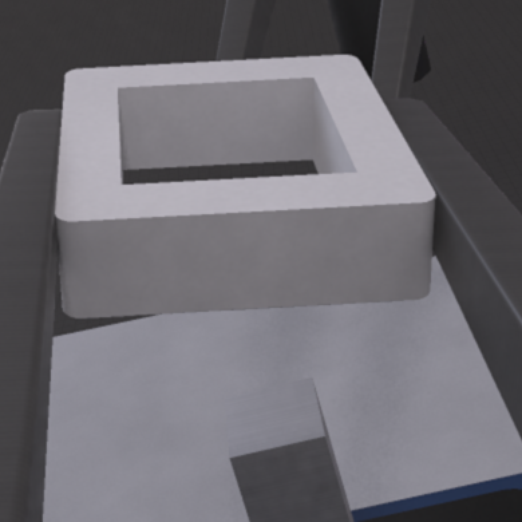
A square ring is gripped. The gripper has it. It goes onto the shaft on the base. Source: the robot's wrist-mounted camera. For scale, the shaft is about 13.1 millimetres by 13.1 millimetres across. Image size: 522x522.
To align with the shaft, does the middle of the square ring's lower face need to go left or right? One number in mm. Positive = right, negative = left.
-1.9
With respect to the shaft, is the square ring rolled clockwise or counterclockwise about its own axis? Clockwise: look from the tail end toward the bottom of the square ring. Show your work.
Across its bottom, its midline runs from (67, 223) to (388, 205)
Matched to the shaft, that would run from (67, 219) to (390, 209)
So it's rolled about 3° counterclockwise
Answer: counterclockwise
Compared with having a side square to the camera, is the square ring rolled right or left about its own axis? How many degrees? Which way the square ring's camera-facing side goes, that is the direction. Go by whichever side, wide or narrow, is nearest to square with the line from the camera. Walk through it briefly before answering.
Across its bottom, its midline runs from (67, 223) to (388, 205)
Square to the camera, that would run from (68, 214) to (391, 214)
So it's rolled about 6° right
Answer: right, 6°
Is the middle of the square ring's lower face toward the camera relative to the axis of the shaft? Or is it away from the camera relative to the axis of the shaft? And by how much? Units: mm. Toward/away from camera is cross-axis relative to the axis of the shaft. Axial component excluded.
toward, 22.6 mm
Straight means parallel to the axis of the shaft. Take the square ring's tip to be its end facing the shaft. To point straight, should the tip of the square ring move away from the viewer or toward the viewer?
toward
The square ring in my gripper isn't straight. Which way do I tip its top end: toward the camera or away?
Away from the camera.
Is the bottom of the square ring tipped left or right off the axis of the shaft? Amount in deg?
left, 13°
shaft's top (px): (272, 416)
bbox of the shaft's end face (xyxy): [224, 377, 325, 457]
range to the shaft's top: 16.3 cm
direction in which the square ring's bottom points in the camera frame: [0.05, 0.94, 0.34]
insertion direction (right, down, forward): [0.28, 0.93, 0.25]
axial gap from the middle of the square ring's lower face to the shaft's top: 42.3 mm
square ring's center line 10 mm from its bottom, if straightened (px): (203, 131)
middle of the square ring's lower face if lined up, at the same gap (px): (190, 143)
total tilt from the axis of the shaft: 15°
